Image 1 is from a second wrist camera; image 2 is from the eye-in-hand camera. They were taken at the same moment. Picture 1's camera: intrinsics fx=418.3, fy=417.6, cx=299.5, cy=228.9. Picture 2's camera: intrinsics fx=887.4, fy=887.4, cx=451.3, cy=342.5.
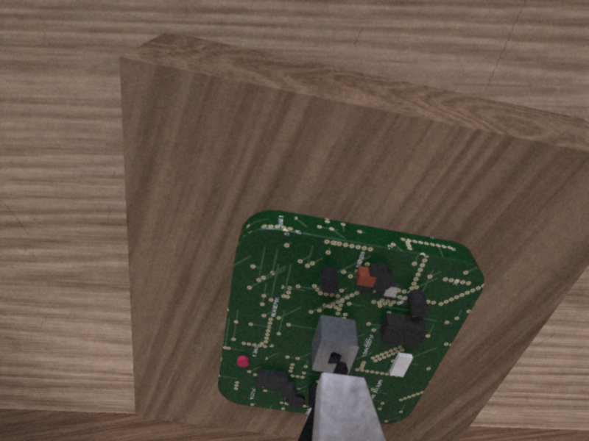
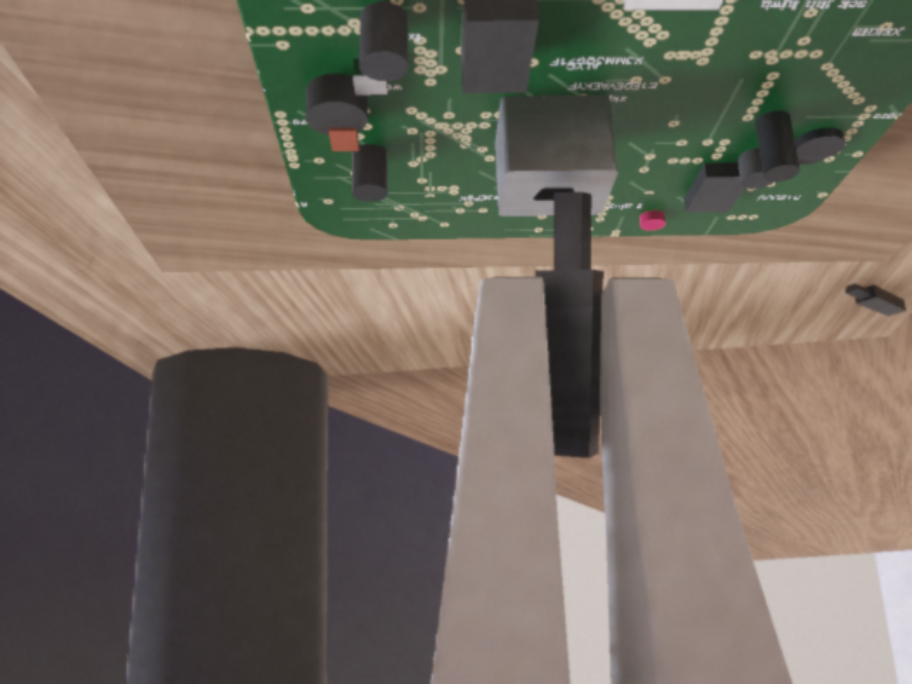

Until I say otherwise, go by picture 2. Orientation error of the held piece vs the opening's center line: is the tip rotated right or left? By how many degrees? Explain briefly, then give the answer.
Tip at (570, 193)
20 mm back along its center line: (568, 374)
If it were straight, that would be at (584, 366)
The difference has a component of 16.2 px left
At about 9.45 px/mm, that's 16.2 / 9.45 = 1.7 mm
Its back end leans asin(1.7 / 20) = 5° that way, so its tip points right
=> 5 degrees right
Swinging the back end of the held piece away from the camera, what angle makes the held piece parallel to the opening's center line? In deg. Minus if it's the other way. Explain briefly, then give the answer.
If it were straight, the held piece would be seen about 62° from end-on
It's seen about 82° from end-on
Its back end leans 82 - 62 = 20° away from the camera, so its tip points towards the camera
=> -20
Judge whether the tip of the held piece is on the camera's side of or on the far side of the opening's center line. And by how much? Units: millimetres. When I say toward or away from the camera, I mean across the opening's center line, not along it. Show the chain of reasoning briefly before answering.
Picture 2: tip at (570, 193), opening at (555, 194)
Picture 1: tip at (343, 366), opening at (335, 358)
Let g be the gap along the axis, d the offset away from picture 2's camera, and s the offset to the right in picture 2
s ≈ 1.6 mm
In picture 2 it looks 0.1 mm out along the axis: 0.88 g + 0.47 d = 0.1
In picture 1 it looks 2.2 mm across the axis (right is positive): -1.0 d - 0.09 s = 2.2
Solving: g = 1.4 mm, d = -2.3 mm
=> 2.3 mm to the camera's side
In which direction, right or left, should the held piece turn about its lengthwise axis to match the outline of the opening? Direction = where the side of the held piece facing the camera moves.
Right
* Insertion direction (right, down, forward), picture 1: [0.03, -0.55, 0.83]
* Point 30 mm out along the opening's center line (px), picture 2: (575, 455)
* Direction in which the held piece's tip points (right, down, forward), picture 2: [0.00, -1.00, -0.03]
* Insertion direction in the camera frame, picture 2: [-0.03, -0.94, 0.33]
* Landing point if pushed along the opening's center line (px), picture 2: (569, 182)
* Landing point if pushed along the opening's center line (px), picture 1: (343, 362)
